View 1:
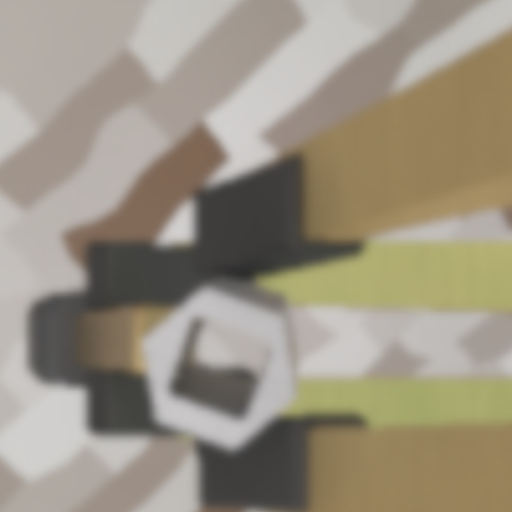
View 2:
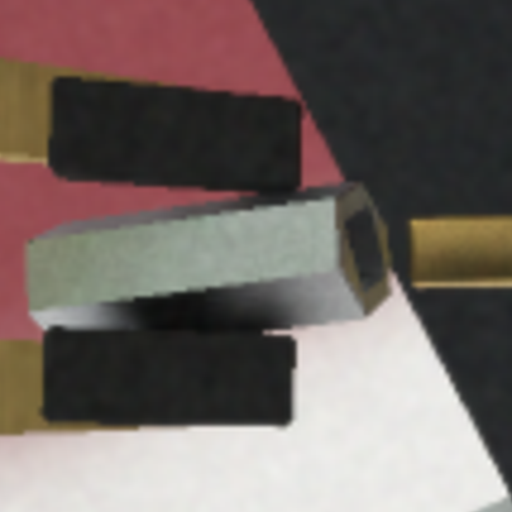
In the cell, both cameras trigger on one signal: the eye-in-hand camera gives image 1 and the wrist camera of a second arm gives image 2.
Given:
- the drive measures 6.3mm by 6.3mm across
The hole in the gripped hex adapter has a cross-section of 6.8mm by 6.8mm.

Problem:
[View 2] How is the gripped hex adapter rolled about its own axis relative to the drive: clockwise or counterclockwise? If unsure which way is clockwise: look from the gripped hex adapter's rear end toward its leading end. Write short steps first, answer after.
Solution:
Across its leading end, its midline runs from [350, 188] to [381, 307]
Matched to the drive, that would run from [358, 186] to [374, 310]
So it's rolled about 19° clockwise
So: Clockwise
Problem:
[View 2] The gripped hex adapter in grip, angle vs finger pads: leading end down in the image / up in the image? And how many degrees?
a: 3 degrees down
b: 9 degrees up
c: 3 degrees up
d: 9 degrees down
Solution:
b
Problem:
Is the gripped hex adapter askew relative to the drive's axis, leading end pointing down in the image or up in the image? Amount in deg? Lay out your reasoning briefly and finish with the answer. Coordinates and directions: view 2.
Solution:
Leading end at [366, 248]
20 mm back along its center line: [156, 277]
If it were straight, that would be at [128, 253]
The difference has a component of 24.8 px down in the image
At about 11.31 px/mm, that's 24.8 / 11.31 = 2.2 mm
Its rear end leans asin(2.2 / 20) = 6° that way, so its leading end points up in the image
So: Up, 6 degrees
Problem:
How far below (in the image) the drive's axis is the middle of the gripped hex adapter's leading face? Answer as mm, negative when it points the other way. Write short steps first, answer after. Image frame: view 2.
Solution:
Leading end at [366, 248], drive at [411, 253]
Gap along the axis ≈ 3.5 mm
Pushed straight on, it lands at [406, 247]
Its miss has a component of 5.8 px up in the image
Scale that way ≈ 10.95 px/mm
Offset = 5.8 / 10.95 = 0.5 mm
So: -0.5
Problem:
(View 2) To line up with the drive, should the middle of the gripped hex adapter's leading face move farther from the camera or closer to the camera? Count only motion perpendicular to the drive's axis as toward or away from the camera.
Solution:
Farther
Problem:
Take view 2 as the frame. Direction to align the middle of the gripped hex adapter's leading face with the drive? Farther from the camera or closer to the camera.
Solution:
Farther
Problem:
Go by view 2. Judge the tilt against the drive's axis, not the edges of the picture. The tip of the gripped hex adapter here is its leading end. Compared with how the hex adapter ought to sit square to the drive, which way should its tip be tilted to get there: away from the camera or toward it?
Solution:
Away from the camera
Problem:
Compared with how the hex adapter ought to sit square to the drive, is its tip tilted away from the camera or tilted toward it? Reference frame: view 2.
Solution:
Toward it
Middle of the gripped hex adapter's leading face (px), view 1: [236, 338]
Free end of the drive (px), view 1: [167, 338]
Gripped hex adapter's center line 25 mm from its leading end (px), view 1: [222, 364]
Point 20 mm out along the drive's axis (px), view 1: [213, 337]
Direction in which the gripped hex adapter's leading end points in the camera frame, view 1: [0.00, -0.19, 0.98]
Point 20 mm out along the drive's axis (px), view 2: [186, 258]
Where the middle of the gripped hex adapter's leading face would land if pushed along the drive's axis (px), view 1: [228, 338]
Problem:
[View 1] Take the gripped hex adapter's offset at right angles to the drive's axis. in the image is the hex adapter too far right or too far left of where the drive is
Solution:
too far right
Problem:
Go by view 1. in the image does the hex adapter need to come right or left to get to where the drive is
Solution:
left
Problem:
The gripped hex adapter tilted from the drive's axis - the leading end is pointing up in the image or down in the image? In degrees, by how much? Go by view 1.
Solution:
Up, 5 degrees
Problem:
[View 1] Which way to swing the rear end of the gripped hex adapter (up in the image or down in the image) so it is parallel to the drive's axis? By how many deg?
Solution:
Up, 5 degrees
